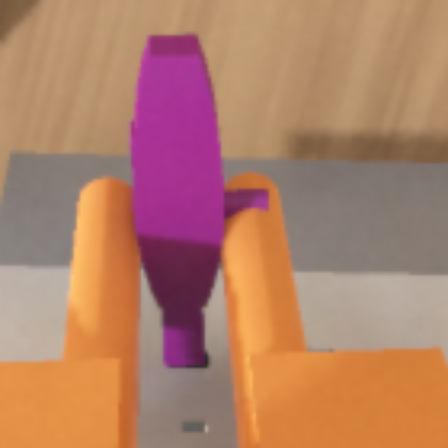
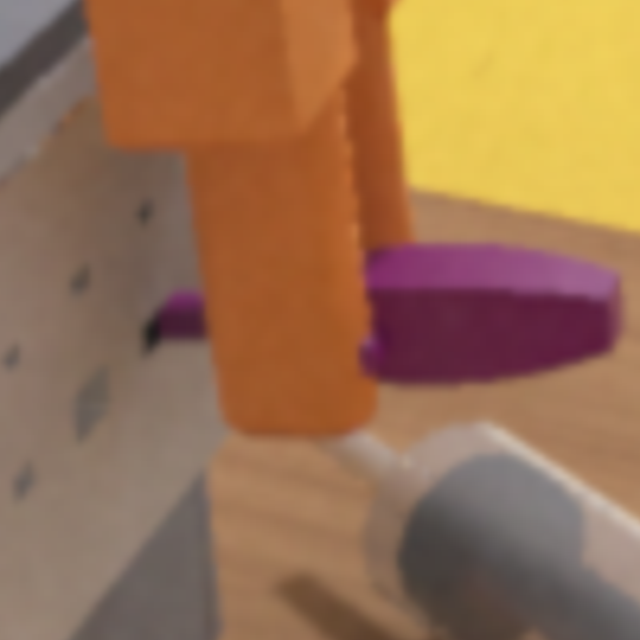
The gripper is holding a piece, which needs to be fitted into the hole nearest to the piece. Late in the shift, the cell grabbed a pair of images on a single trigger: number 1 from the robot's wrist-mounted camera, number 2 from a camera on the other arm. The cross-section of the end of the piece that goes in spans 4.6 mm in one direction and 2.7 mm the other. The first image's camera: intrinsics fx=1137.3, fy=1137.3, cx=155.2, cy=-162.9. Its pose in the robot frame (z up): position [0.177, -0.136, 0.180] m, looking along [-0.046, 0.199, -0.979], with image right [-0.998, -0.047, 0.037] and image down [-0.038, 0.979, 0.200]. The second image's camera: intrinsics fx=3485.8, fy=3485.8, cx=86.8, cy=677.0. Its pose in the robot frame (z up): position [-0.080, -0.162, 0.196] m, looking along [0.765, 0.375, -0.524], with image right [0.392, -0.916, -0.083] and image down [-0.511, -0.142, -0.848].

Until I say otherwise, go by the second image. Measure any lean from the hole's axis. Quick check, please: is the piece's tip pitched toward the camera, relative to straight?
Yes

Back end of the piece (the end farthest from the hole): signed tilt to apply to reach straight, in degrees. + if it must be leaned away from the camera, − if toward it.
-2°

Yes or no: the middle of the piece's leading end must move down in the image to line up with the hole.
Yes

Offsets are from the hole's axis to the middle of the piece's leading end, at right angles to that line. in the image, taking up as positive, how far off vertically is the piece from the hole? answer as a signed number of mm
+1 mm

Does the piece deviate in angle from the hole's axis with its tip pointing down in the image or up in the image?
Down

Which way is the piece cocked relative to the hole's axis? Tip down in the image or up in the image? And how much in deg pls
6 deg down

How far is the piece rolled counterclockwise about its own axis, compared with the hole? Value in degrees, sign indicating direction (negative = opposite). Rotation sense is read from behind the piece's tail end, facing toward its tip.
-2

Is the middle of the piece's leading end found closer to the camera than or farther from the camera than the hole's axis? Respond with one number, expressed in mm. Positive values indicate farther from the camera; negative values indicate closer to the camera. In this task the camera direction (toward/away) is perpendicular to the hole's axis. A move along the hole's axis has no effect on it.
0
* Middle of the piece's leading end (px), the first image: (184, 357)
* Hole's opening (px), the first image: (186, 358)
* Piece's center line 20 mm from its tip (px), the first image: (178, 202)
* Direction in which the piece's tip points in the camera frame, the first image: [0.04, 0.96, 0.28]
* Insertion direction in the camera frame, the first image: [-0.05, 0.98, 0.20]
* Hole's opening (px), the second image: (154, 330)
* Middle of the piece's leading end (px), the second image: (166, 316)
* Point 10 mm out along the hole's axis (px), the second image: (264, 343)
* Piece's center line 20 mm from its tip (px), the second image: (394, 314)
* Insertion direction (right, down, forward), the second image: [-0.92, -0.14, 0.37]
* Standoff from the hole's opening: 1 mm
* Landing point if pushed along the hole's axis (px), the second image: (155, 315)
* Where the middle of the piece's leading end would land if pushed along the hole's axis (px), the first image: (184, 365)
